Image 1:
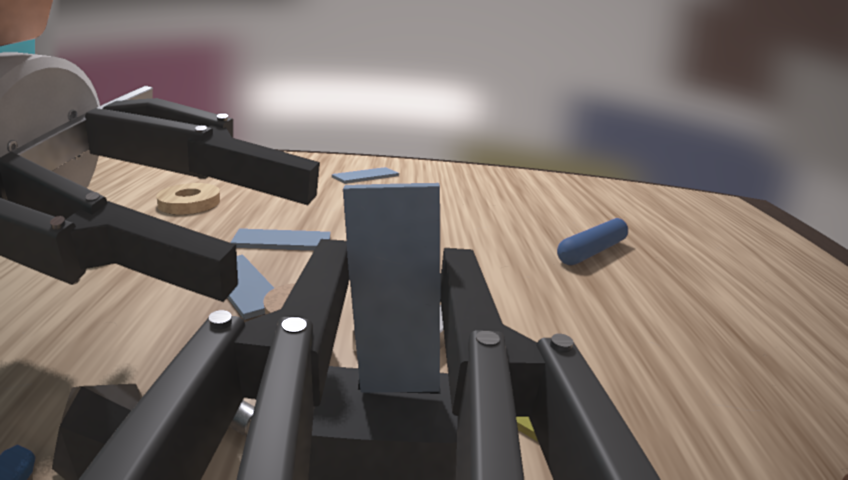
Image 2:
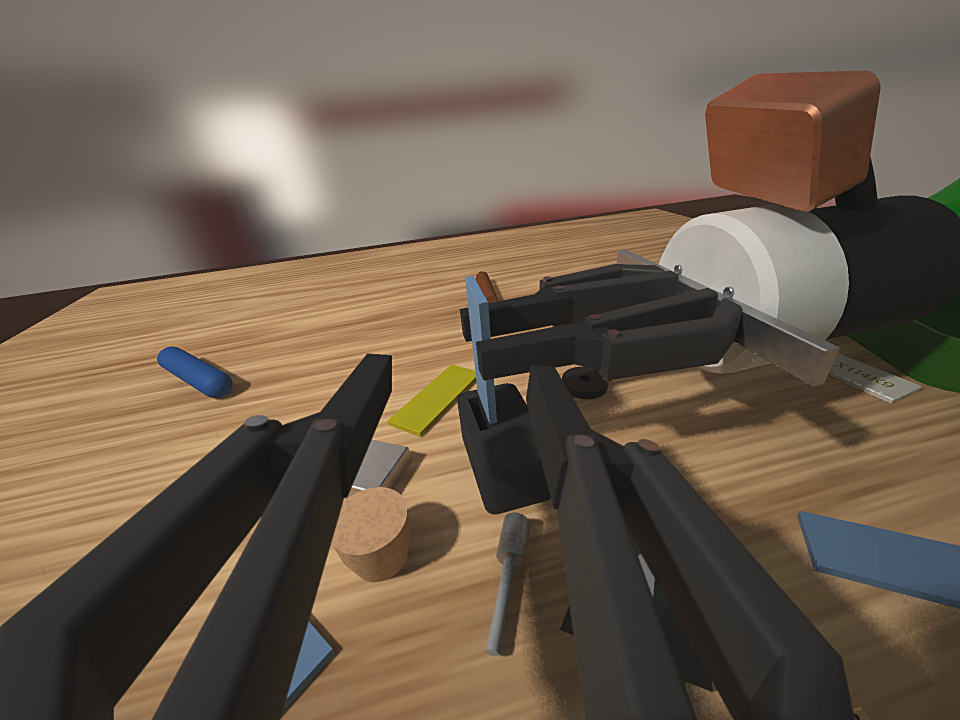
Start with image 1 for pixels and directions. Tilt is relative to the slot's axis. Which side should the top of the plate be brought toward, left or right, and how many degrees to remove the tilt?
Right, 6°

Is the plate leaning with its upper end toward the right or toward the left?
Its upper end is leaning toward the left.

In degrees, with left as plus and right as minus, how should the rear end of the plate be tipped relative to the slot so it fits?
-6°

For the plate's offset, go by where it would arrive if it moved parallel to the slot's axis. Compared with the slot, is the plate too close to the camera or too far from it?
Too close

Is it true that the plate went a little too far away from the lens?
No
